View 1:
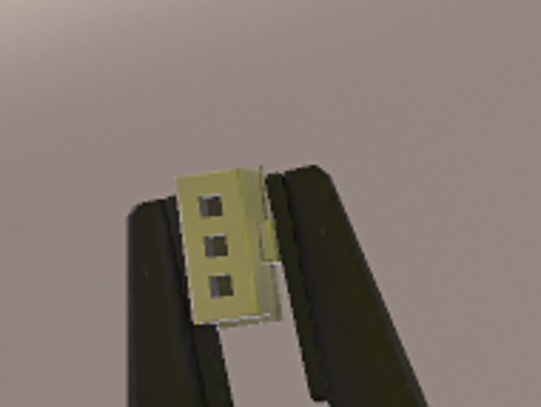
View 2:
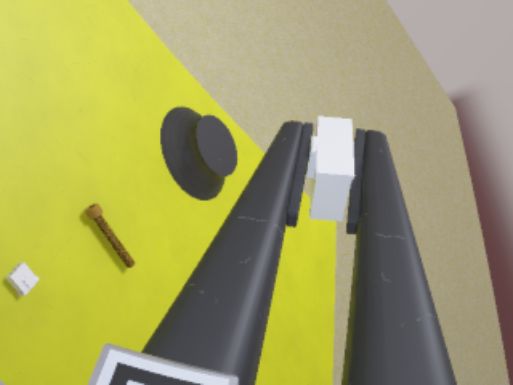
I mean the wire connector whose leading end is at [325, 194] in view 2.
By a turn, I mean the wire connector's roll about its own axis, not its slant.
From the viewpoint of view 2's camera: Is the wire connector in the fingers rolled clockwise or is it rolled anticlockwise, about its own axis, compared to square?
Anticlockwise
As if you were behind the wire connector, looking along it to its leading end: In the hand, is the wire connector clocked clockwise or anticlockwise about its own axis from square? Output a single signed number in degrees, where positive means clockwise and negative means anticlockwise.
-5
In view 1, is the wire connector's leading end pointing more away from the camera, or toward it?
Toward
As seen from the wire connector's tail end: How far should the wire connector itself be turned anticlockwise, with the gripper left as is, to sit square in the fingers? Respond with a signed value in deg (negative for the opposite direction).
-5
